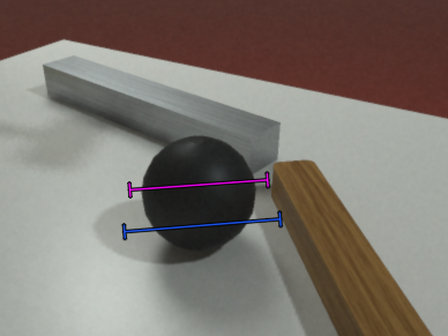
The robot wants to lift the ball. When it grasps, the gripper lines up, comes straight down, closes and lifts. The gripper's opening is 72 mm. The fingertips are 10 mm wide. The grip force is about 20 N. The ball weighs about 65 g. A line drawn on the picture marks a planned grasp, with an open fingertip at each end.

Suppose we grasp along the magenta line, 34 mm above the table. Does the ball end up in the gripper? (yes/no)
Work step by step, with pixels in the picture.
Open fingertips: (129, 189) and (267, 179)
Way in: clear.
The fingers overlap it by 25 mm from their tips.
Width at the pads: 57 mm
Once gripped, the pads press on it about 10° from head-on.
Weight: about 65 g
Center of mass: (198, 193), 1 mm horizontally from the middle of where it's gripped
The pads can hold that.
Answer: yes
